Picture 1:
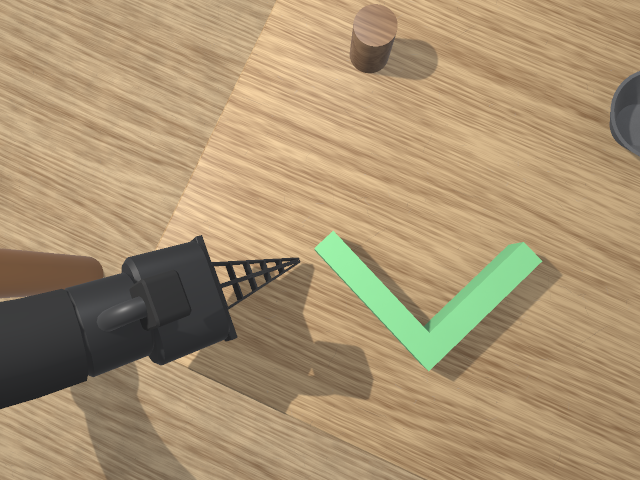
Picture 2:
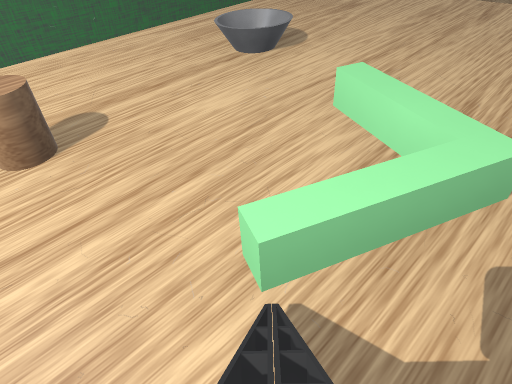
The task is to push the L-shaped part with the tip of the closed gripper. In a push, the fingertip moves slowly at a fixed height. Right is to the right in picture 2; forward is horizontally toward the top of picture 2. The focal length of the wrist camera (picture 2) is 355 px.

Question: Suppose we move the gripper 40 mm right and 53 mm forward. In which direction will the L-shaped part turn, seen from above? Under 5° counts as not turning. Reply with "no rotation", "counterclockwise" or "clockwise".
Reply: clockwise

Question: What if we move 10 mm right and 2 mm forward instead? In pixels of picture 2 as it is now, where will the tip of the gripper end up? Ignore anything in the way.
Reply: (296, 309)

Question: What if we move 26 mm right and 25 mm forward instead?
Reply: (329, 260)

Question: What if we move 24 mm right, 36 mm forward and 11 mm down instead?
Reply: (321, 257)
